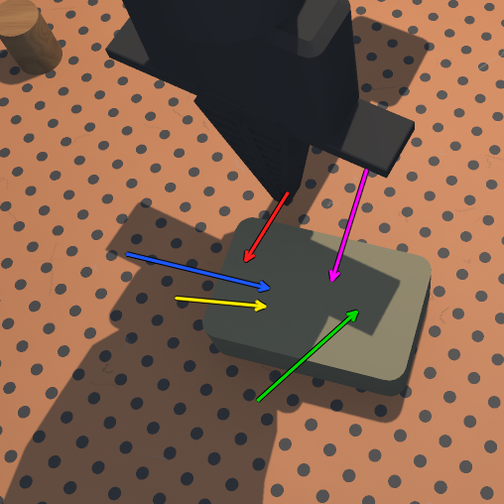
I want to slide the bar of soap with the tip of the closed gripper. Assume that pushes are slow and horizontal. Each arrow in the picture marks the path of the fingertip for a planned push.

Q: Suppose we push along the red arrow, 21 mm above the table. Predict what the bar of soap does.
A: It slides, and turns counterclockwise by about 25° (seen from above).
